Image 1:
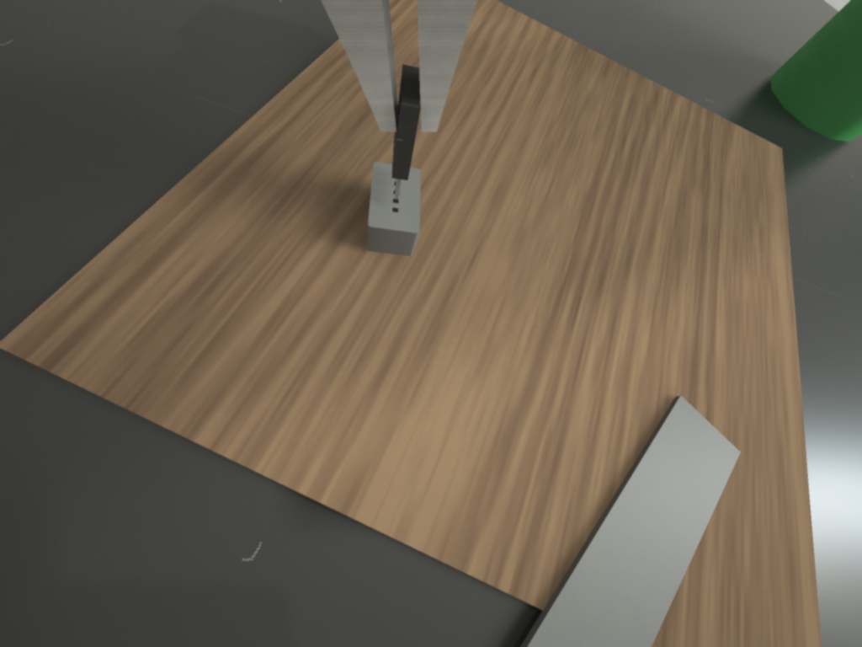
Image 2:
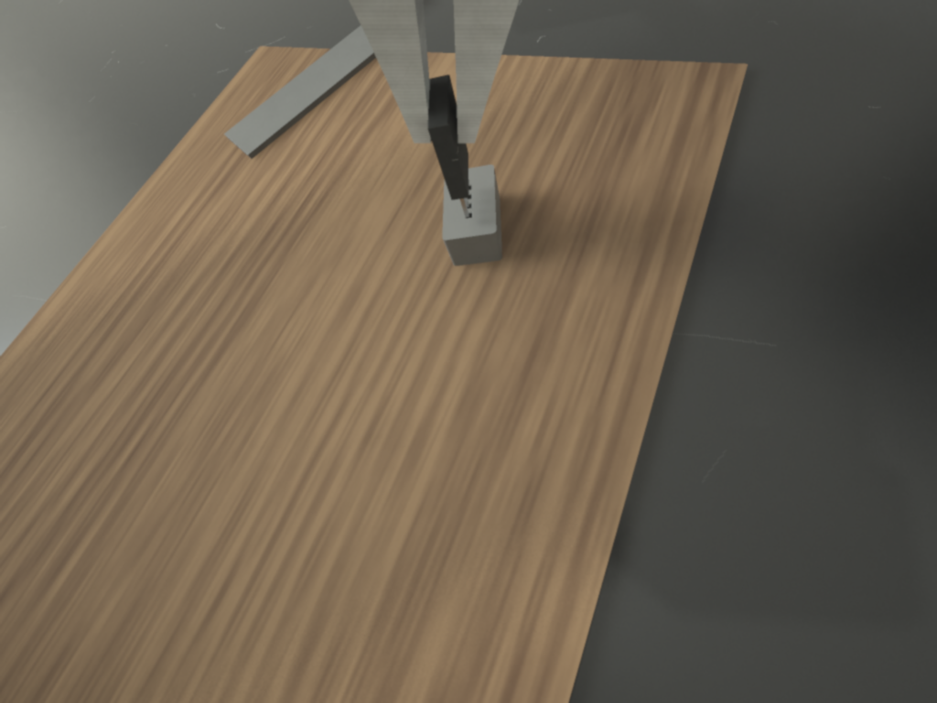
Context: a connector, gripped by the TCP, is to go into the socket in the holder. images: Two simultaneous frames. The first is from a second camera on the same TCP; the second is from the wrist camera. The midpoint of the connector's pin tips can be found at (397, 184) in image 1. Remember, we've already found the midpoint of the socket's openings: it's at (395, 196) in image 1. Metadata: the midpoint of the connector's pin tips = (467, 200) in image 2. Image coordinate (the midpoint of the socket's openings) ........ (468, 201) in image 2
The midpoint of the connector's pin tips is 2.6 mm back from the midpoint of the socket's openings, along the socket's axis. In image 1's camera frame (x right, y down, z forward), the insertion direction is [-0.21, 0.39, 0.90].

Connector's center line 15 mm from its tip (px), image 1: (403, 141)
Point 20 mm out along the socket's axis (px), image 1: (405, 141)
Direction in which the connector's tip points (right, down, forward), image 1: [-0.20, 0.42, 0.88]
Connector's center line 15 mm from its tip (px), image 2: (454, 157)
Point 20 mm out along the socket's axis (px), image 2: (451, 140)
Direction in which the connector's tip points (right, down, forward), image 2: [0.20, 0.35, 0.92]
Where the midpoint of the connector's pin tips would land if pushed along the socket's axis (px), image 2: (468, 207)
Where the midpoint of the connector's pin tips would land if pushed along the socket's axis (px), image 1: (396, 190)
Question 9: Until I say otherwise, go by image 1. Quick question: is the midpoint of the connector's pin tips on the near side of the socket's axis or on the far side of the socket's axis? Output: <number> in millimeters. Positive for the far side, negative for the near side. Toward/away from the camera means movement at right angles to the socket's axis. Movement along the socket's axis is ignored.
2.2
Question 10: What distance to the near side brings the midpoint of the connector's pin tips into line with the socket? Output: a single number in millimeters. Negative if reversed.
2.2
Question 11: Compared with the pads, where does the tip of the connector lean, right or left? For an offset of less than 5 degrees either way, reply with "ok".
Left
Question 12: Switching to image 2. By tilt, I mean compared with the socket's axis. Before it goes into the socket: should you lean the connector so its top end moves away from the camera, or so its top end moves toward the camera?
away
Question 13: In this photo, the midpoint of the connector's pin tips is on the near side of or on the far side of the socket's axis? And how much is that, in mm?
Near side, 2.2 mm
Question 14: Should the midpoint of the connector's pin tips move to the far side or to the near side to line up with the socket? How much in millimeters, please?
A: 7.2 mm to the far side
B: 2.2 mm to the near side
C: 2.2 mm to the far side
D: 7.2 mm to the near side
C
